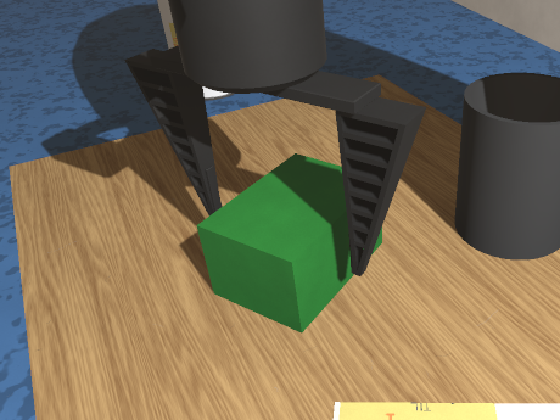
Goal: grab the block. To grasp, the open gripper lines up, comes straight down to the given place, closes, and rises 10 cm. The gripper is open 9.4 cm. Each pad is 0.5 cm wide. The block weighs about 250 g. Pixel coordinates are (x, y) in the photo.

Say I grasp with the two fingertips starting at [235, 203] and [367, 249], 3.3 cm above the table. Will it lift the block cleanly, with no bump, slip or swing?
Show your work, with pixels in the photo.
Way in: clear.
The fingers overlap it by 1.7 cm from their tips.
Width at the pads: 6.2 cm
Once gripped, the pads press on it head-on.
Weight: about 250 g
Center of mass: [298, 235], 0.2 cm horizontally from the middle of where it's gripped
The pads can hold that.
Answer: Yes.
